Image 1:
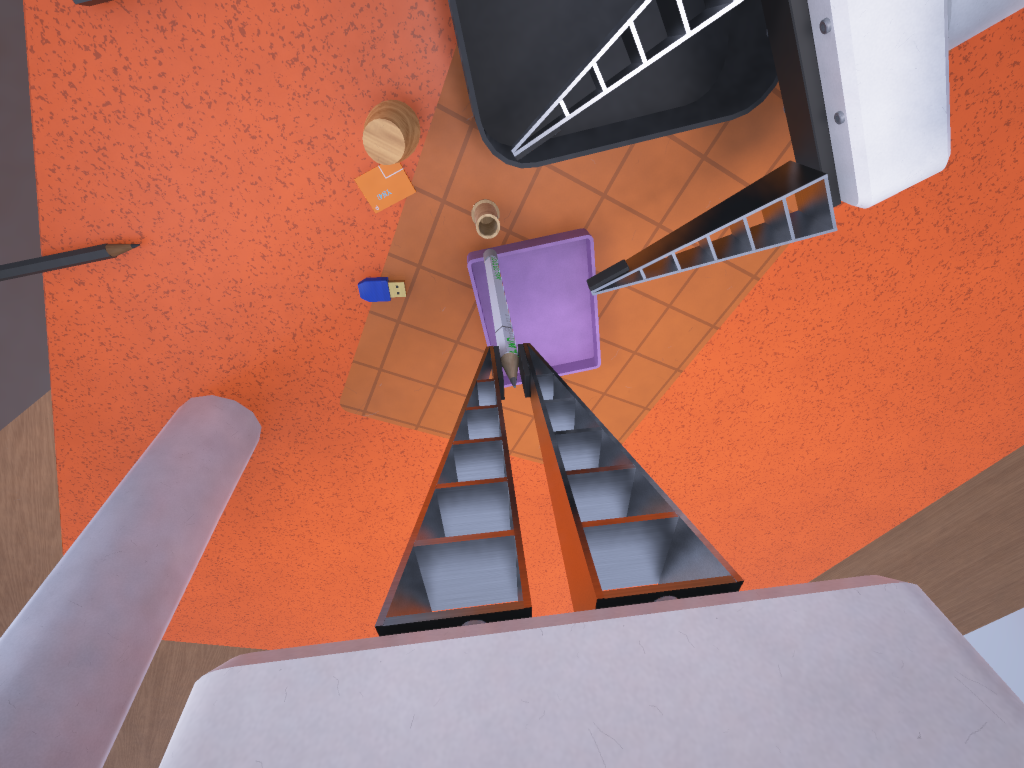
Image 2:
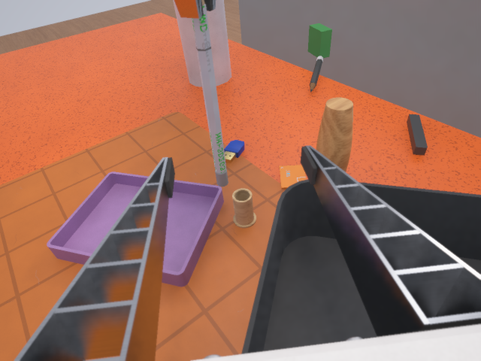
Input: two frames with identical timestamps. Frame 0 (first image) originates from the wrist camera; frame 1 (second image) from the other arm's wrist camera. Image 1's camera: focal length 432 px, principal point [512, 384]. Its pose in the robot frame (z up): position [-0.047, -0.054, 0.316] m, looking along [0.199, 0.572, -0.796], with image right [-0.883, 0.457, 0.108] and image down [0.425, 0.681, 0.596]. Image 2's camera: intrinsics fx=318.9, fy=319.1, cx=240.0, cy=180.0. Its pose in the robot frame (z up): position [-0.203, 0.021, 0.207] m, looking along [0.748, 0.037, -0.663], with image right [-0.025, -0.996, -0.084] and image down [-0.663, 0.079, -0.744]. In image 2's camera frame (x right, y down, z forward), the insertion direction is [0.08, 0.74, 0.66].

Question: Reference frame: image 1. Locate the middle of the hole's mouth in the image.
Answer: [488, 226]

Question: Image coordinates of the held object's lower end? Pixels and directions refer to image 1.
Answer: [490, 255]

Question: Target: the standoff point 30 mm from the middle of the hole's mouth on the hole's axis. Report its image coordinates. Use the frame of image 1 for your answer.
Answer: [491, 241]

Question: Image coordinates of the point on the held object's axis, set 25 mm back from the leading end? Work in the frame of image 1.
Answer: [492, 269]

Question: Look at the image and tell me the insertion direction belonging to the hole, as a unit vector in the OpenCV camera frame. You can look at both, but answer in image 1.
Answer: [-0.11, -0.60, 0.80]

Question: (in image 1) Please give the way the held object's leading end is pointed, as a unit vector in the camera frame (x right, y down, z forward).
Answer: [-0.10, -0.58, 0.81]

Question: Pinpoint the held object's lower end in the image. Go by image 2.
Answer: [222, 183]

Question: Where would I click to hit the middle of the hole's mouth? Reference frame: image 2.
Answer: [242, 195]

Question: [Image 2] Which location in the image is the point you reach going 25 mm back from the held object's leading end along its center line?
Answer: [219, 159]

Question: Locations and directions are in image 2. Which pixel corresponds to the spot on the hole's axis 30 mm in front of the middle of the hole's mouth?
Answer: [238, 166]

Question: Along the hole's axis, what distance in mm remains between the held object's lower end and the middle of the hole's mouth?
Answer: 7.3 mm

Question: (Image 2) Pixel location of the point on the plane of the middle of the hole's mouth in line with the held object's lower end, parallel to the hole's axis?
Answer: [223, 190]

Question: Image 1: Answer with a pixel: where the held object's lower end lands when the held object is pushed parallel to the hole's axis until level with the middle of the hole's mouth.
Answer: [489, 251]

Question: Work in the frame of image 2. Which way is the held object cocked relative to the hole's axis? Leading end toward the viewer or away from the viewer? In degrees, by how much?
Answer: 0 deg

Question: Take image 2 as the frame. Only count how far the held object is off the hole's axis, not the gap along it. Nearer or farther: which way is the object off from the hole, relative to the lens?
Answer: Farther

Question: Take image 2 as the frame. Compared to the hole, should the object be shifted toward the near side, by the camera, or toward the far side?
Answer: Toward the near side, 8.5 mm.
